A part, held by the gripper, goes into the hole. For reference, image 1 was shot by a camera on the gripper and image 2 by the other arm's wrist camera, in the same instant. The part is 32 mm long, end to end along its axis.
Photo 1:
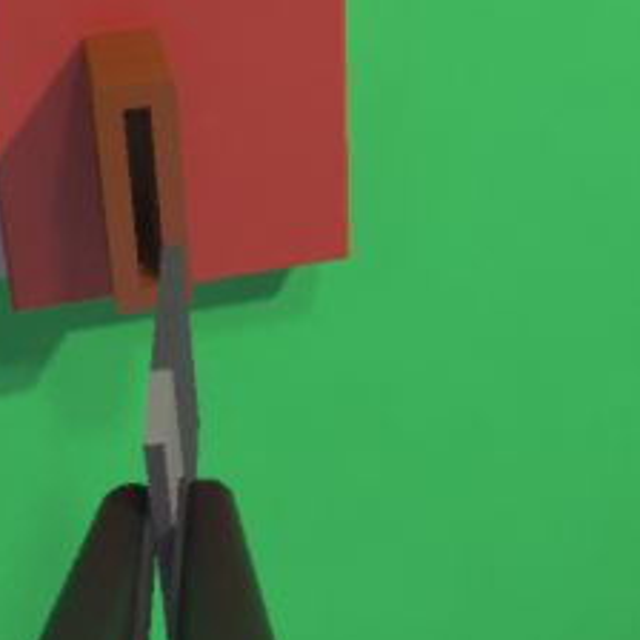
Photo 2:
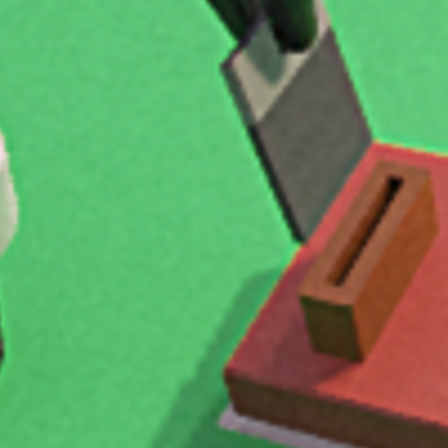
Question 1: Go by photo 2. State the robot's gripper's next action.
Swing the part's tail end 8.5° right and 7.5° toward the camera, pivoting on its leading end. Shift the part 3.3 mm right and 7.4 mm away from the camera. Then guide it straight in.
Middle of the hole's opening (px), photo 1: x=145, y=200
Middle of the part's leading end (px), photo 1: x=181, y=334
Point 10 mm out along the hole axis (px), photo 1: x=157, y=247
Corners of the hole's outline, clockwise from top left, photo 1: x=122, y=109, x=150, y=105, x=166, y=285, x=140, y=289
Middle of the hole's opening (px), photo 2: x=365, y=229
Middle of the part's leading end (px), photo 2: x=336, y=191
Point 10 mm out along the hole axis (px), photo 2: x=356, y=183
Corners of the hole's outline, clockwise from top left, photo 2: x=388, y=175, x=406, y=178, x=341, y=287, x=322, y=282
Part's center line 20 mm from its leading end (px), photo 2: x=292, y=83
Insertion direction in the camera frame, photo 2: [0.05, 0.65, 0.76]
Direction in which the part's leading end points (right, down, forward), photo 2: [0.23, 0.70, 0.68]
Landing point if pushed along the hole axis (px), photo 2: x=351, y=266
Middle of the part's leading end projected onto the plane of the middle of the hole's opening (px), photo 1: x=161, y=255
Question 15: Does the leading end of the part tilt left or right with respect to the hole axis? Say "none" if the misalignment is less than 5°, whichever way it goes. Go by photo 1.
Right
